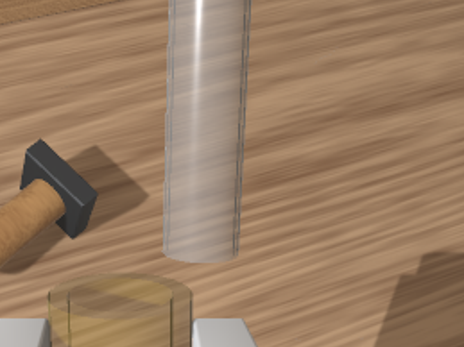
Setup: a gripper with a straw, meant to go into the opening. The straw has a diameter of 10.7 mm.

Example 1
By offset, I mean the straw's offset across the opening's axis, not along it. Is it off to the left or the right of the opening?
right
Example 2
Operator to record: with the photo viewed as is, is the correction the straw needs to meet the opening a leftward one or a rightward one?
Leftward
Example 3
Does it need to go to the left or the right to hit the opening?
left
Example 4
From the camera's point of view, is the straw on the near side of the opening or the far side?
The near side.
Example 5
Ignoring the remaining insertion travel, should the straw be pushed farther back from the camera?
Yes.
